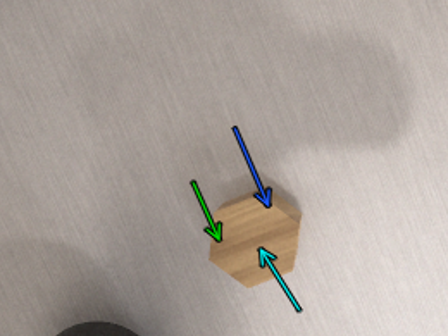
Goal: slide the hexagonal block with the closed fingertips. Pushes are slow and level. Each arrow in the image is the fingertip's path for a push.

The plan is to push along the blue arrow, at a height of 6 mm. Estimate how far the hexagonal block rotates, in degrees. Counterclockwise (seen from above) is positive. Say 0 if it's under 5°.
-26

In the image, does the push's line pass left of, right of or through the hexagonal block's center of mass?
Right of it

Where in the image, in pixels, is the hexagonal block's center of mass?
(257, 235)
